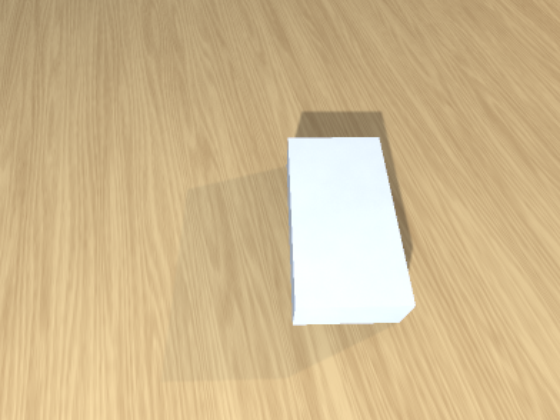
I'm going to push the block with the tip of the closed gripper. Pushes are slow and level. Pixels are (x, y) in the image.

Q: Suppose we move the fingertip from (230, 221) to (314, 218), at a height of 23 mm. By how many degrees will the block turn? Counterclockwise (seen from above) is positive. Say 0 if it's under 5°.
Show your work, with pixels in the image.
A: In the image, it goes mostly right.
The center of mass is at (339, 223). Projected to the push's height, it's at (340, 218).
The push's line passes through the center of mass.
Pushing right, through the center of mass, slides it with almost no turn.
Answer: 0
